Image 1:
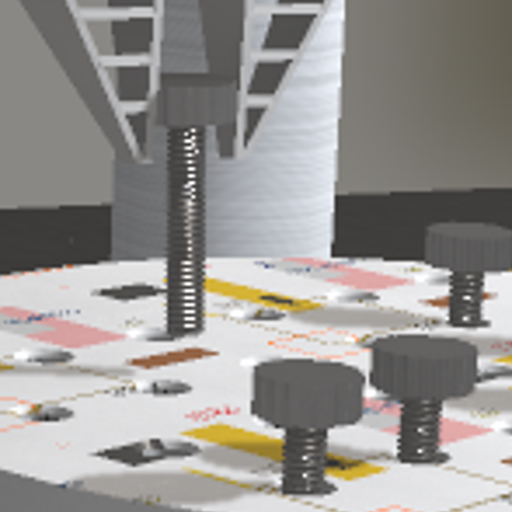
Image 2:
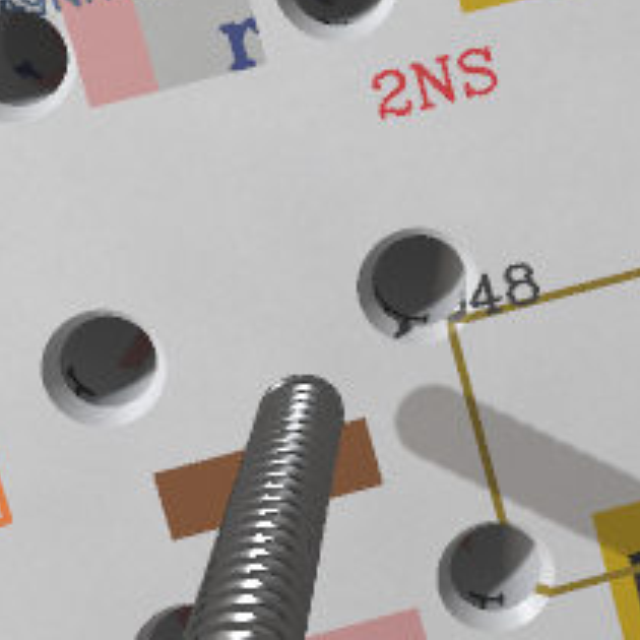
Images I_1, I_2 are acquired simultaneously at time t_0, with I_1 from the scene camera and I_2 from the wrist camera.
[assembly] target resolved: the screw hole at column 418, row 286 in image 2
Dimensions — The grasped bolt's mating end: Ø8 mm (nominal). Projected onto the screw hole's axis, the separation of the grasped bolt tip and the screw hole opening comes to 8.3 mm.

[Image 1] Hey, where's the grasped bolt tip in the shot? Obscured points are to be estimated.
(184, 332)
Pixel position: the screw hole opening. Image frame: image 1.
(161, 387)
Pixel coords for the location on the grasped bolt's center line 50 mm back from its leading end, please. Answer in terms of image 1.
(187, 80)
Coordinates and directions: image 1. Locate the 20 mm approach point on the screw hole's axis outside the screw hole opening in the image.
(166, 285)
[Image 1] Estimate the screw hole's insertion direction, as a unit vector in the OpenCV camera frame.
[-0.07, 0.98, 0.16]
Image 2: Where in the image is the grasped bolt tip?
(301, 412)
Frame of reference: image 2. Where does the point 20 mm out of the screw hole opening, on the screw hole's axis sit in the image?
(399, 399)
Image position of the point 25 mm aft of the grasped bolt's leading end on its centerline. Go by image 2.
(246, 632)
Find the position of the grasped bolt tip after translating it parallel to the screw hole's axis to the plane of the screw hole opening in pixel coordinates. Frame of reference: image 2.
(317, 365)
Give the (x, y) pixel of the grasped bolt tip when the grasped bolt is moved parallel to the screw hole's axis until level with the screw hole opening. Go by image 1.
(182, 373)
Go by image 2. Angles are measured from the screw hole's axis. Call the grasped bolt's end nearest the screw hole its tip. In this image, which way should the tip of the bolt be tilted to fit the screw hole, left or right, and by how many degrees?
Right, 3 degrees
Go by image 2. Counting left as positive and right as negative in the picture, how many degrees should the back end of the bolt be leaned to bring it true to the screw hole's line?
3°
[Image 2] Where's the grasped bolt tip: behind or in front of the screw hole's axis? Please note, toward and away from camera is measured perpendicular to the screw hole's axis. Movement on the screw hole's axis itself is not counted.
behind
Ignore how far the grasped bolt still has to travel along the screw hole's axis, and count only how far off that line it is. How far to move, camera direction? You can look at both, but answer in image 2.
10 mm toward the camera.
